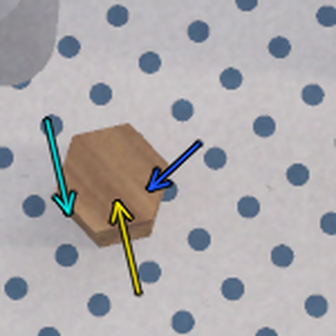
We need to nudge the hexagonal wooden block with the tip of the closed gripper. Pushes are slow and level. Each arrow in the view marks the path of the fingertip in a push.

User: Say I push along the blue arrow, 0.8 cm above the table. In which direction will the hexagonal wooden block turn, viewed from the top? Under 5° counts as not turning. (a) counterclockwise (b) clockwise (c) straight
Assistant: b
